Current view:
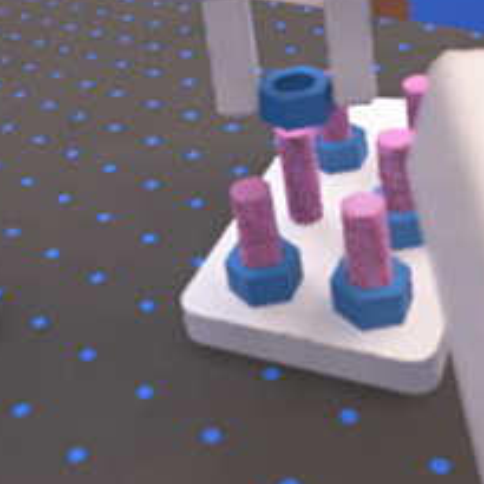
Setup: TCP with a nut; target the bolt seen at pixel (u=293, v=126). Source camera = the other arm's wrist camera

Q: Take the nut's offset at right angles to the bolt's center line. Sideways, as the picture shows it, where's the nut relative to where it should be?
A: Too far right
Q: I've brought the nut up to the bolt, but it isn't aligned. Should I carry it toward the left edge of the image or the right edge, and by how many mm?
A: The left edge, 2 mm
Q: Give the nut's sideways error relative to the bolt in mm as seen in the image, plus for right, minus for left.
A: +2 mm
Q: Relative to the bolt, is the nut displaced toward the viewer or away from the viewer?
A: Toward the viewer
